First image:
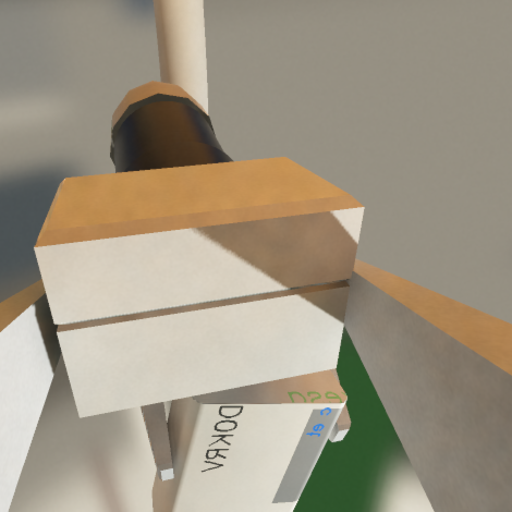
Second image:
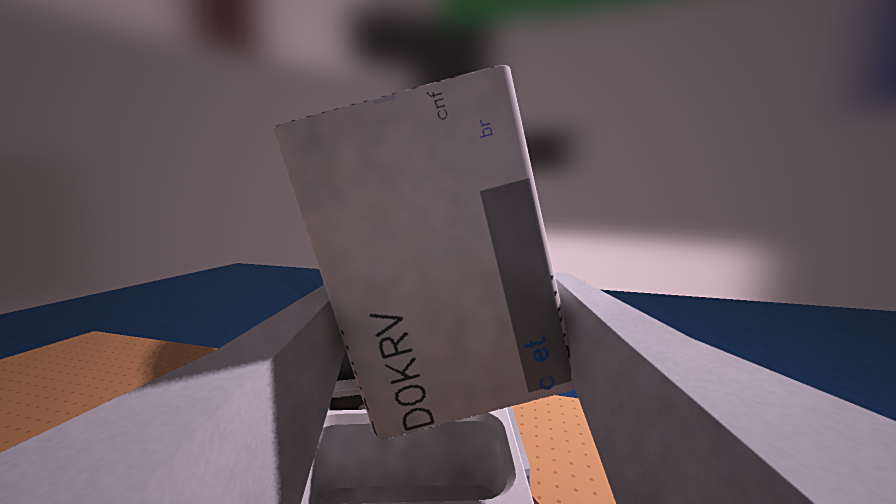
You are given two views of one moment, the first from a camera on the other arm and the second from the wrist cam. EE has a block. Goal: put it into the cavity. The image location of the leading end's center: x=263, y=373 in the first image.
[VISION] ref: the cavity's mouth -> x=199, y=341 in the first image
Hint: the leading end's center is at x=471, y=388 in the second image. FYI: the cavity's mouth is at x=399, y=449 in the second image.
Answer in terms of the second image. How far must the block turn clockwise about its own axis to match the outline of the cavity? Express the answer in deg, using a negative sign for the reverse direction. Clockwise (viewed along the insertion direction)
1.7
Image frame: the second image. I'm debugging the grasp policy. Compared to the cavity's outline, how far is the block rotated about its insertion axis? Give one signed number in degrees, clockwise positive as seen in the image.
-1.7°
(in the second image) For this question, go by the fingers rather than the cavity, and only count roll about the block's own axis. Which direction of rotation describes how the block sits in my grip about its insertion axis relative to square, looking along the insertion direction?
Counterclockwise
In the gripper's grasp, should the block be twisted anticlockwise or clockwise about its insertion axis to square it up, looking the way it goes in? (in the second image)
Clockwise
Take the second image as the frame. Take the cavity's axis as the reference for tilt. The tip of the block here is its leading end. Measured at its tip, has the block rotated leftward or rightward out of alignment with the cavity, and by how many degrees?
Rightward, 13.2°
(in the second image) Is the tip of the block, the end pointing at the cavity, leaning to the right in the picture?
Yes
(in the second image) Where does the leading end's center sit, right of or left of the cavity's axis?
right
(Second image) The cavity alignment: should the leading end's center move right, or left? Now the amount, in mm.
left, 18.6 mm
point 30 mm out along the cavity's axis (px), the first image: x=203, y=417
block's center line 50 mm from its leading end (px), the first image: x=226, y=480
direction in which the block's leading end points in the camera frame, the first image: [0.18, -0.90, -0.41]
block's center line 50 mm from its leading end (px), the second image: x=417, y=187
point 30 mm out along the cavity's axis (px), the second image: x=392, y=336
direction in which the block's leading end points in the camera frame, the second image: [0.25, 0.95, 0.16]
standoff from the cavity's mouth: 15.8 mm
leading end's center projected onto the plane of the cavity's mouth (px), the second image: x=472, y=446
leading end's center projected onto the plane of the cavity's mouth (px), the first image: x=265, y=331
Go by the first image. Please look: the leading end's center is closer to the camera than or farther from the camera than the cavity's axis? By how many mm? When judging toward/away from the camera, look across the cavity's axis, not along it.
farther, 5.0 mm
